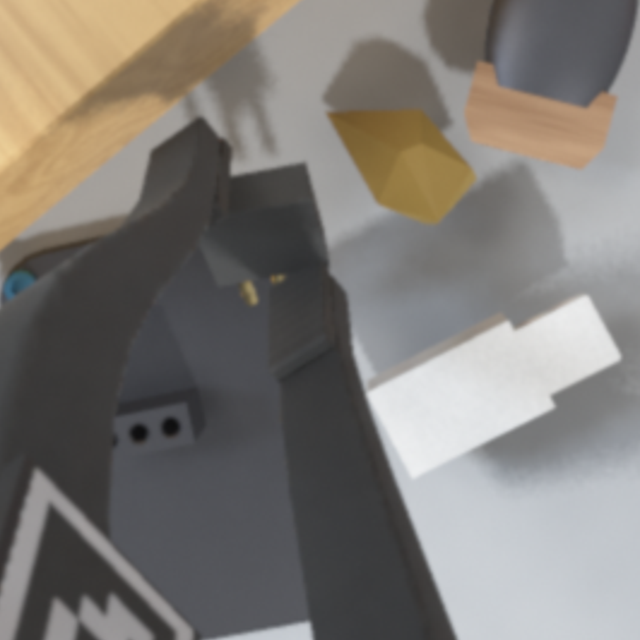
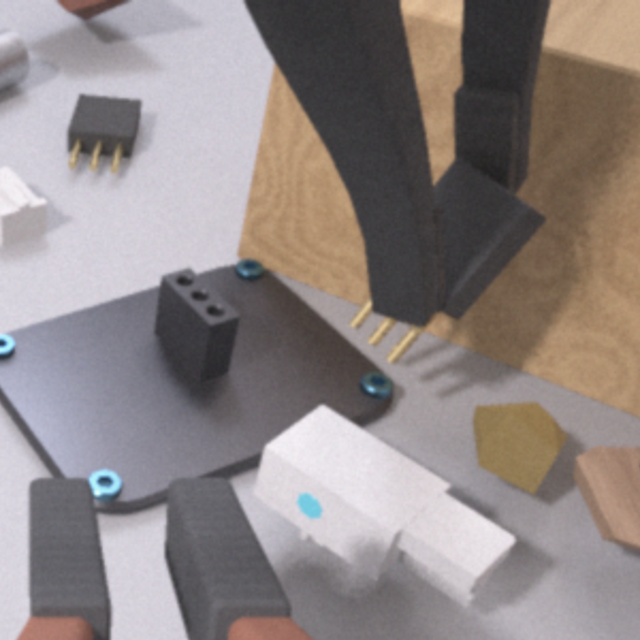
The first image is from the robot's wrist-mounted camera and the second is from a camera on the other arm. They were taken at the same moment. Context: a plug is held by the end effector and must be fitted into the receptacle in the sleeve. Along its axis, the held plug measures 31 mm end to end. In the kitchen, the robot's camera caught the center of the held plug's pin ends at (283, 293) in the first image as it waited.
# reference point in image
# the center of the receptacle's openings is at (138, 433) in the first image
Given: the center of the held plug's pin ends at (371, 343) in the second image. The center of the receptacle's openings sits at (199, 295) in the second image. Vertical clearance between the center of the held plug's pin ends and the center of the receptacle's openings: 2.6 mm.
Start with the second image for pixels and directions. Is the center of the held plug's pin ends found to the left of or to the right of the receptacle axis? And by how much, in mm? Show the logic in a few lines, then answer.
Tip at (371, 343), receptacle at (199, 295)
Gap along the axis ≈ 2.6 mm
Pushed straight in, it lands at (367, 355)
Its miss has a component of 177.1 px to the right
Scale that way ≈ 5.73 px/mm
Offset = 177.1 / 5.73 = 30.9 mm
Answer: Right, 30.9 mm

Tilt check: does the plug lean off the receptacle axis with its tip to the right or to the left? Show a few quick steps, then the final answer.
Tip at (371, 343)
30 mm back along its center line: (499, 189)
If it were straight, that would be at (425, 183)
The difference has a component of 83.0 px to the right
At about 6.91 px/mm, that's 83.0 / 6.91 = 12.0 mm
Its back end leans asin(12.0 / 30) = 24° that way, so its tip points to the left
Answer: Left

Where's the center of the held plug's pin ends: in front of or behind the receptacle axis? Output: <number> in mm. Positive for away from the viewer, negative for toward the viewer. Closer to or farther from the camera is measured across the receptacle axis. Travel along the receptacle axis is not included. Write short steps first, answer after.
The second image: tip at (371, 343), receptacle at (199, 295)
The first image: tip at (283, 293), receptacle at (138, 433)
Let g be the gap along the axis, d the offset away from the second image's camera, and s the offset to the right in the second image
s ≈ 30.9 mm
In the second image it looks -4.1 mm out along the axis: 0.81 g + 0.58 d - 0.06 s = -4.1
In the first image it looks 3.1 mm across the axis (right is positive): -0.99 d - 0.14 s = 3.1
Solving: g = 2.6 mm, d = -7.5 mm
Answer: -7.5

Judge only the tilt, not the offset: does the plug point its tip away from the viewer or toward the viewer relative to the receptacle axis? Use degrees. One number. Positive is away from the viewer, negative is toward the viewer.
-23

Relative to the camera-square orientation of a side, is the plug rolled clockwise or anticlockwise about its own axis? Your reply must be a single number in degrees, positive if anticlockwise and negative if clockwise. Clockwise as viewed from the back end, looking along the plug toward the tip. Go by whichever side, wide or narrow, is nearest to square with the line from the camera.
-33

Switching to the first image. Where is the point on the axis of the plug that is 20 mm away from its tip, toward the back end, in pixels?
(261, 229)

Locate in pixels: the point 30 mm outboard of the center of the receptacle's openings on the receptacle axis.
(97, 483)

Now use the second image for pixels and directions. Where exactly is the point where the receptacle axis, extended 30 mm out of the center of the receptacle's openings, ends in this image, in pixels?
(225, 141)

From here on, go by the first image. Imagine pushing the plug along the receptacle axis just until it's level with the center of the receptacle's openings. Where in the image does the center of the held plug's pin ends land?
(285, 291)
